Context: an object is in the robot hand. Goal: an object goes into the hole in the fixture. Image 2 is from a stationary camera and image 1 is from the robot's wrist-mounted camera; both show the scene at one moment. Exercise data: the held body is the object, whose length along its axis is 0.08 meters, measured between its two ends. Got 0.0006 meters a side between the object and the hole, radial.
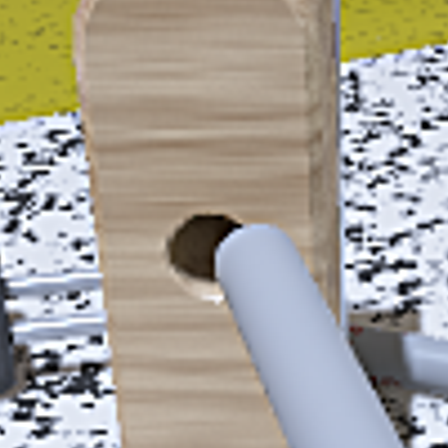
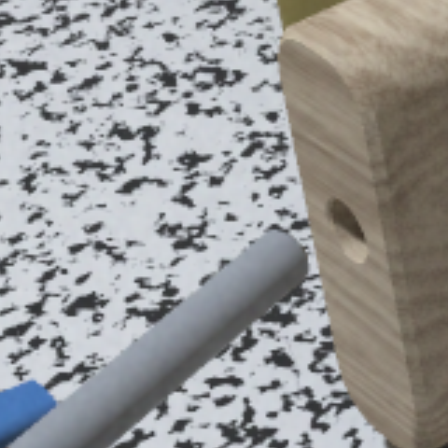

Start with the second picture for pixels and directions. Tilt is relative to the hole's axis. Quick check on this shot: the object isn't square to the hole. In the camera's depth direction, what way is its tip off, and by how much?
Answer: Away from the camera, 12°
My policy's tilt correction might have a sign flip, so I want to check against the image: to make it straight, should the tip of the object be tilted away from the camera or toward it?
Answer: The tip should be tilted toward the camera.
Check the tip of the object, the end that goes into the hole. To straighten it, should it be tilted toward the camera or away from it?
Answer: Toward the camera
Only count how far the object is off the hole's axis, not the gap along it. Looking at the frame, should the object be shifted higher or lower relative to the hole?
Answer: Lower
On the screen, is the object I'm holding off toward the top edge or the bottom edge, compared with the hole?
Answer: top
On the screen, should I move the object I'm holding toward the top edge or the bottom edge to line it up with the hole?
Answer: bottom
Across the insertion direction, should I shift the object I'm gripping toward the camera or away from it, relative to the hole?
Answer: I should shift it away from the camera.
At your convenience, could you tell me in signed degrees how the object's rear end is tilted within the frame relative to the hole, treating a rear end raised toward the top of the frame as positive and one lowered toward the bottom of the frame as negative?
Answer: -11°
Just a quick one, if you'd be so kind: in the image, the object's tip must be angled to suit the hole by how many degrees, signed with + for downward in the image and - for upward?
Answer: +11°
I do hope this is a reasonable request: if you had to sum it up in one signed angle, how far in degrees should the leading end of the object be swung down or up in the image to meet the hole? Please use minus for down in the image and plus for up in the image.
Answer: -11°
